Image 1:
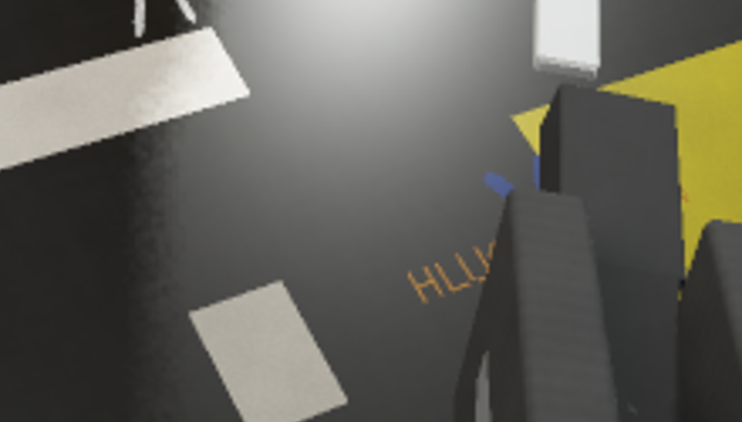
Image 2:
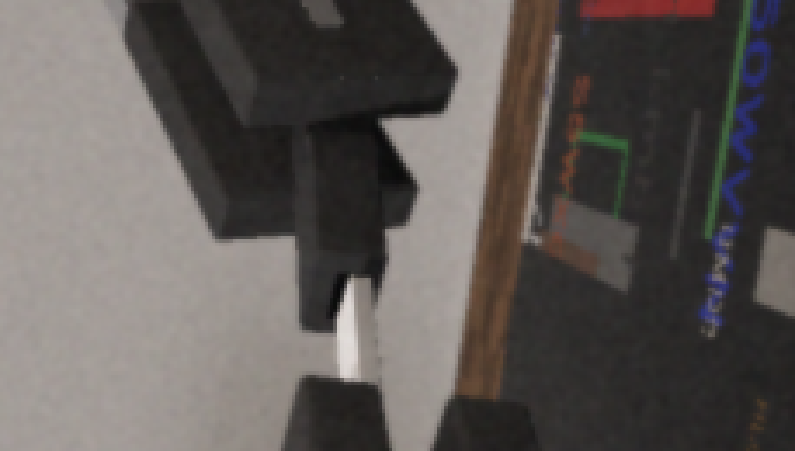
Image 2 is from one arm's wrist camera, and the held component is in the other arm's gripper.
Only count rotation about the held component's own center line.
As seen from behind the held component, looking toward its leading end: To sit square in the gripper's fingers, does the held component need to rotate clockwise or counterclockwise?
counterclockwise
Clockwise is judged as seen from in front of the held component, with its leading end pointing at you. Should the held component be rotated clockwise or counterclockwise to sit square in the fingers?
clockwise
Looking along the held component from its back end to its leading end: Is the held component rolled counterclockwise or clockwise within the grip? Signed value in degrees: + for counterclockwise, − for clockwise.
-3
